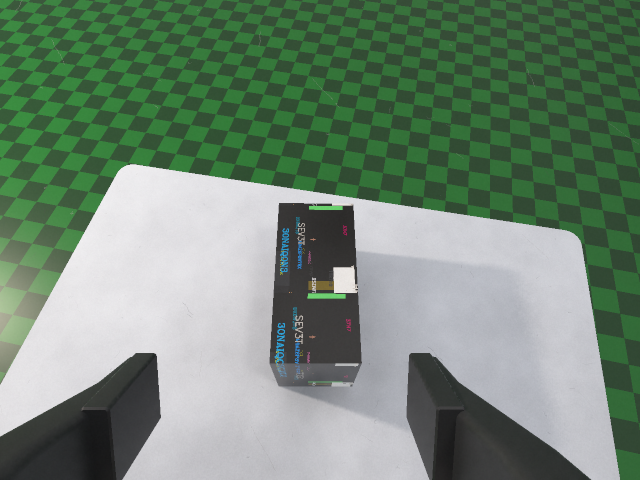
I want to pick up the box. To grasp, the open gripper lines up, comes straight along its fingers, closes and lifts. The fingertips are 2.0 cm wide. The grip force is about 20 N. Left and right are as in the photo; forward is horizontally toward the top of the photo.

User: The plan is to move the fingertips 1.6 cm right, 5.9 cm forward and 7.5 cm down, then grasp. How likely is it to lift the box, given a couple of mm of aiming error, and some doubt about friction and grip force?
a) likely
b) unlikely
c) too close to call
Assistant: a

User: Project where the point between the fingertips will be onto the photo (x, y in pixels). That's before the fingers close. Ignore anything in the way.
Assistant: (325, 301)

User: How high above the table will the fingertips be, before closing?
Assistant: 3.5 cm

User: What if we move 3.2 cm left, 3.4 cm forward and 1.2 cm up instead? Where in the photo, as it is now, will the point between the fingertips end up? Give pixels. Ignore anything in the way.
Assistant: (191, 272)

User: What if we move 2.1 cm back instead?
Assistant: (280, 460)

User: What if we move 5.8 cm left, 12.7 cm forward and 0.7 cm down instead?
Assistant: (178, 119)

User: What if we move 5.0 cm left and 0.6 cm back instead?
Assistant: (121, 406)
